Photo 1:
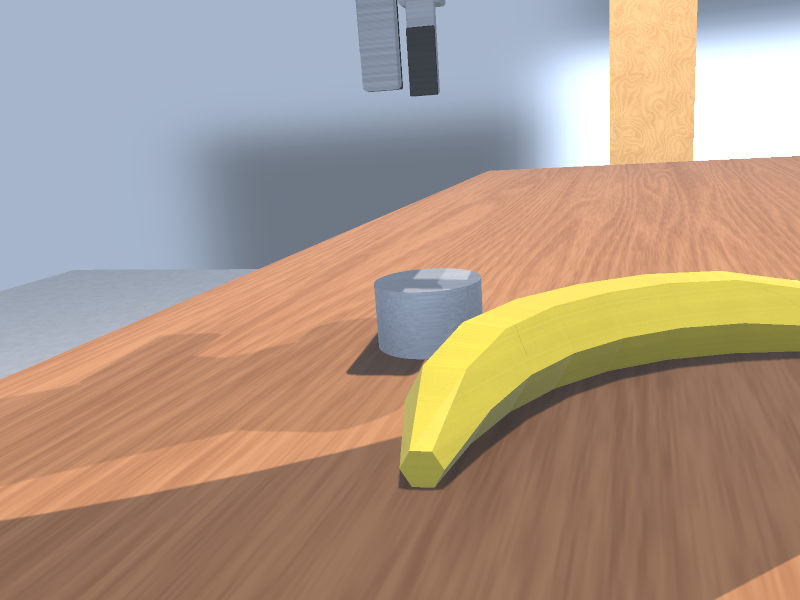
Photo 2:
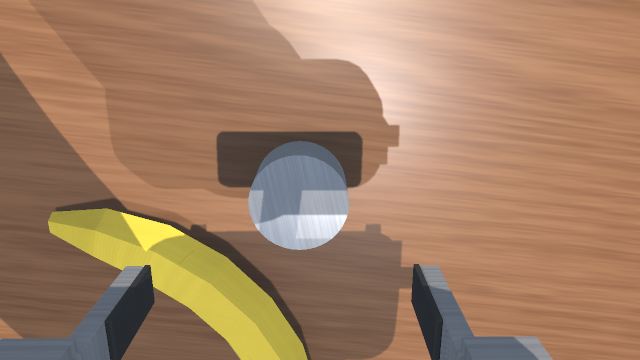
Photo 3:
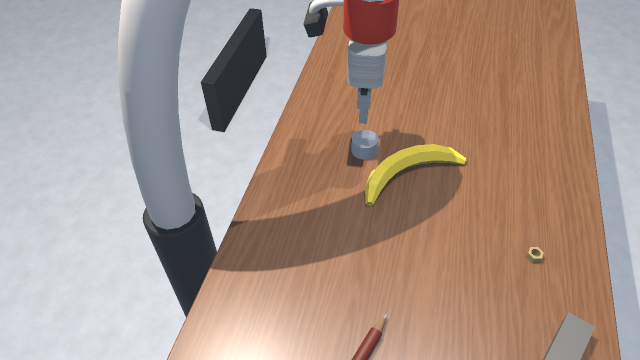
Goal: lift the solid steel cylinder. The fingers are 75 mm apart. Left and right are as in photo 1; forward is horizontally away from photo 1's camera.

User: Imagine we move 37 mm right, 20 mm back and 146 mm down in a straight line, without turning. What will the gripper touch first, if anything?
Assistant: The banana
